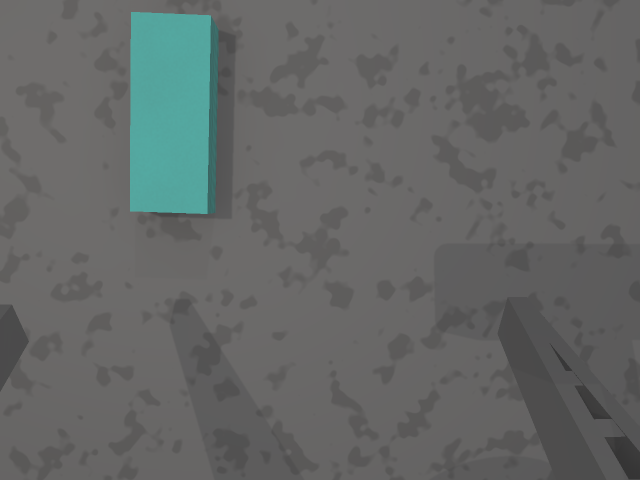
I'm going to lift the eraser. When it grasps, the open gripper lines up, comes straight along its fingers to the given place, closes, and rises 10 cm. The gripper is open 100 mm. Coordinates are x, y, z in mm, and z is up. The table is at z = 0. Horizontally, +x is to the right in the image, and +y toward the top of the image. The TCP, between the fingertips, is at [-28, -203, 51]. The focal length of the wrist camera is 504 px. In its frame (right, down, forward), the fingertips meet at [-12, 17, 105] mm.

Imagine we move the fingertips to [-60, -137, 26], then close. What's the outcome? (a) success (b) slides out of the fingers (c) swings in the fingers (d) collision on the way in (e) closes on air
e

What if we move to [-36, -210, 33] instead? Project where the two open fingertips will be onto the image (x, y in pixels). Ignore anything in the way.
[29, 336] and [439, 329]
